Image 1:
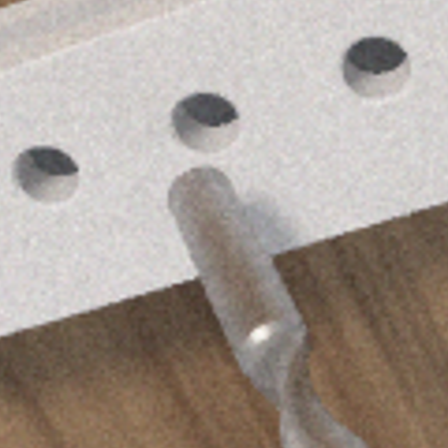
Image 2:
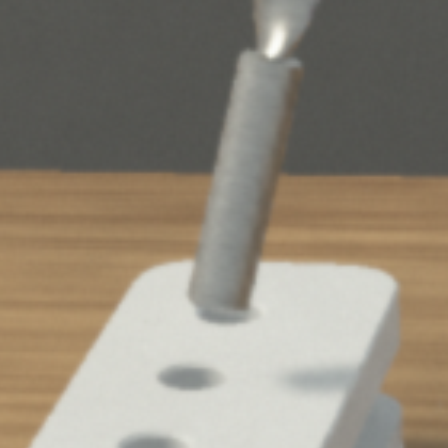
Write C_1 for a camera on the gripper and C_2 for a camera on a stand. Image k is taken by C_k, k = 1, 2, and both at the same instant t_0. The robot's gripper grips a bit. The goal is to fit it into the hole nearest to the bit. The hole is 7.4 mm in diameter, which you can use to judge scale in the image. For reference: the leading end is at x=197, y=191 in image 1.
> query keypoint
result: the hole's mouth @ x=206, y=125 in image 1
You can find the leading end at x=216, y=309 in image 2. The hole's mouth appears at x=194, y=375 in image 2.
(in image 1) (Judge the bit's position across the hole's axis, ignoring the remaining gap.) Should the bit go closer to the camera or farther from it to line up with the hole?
Closer
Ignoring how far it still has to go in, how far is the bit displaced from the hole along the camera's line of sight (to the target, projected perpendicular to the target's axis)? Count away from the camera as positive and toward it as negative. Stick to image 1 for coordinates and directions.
+3.4 mm
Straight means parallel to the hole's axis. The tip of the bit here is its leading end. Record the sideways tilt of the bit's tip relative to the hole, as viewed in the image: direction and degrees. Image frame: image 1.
Left, 21°
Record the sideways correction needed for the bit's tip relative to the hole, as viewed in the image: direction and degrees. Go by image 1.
Right, 21°
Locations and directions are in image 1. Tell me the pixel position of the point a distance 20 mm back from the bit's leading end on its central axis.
x=250, y=300
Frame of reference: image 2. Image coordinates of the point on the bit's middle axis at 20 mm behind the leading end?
x=255, y=133
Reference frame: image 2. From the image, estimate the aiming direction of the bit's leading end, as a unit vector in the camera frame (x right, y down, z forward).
[-0.20, 0.97, 0.16]
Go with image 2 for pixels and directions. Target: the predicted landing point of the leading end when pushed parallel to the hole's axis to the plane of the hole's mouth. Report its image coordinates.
x=219, y=381
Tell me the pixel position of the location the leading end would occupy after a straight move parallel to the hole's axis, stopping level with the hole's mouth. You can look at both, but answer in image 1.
x=206, y=153
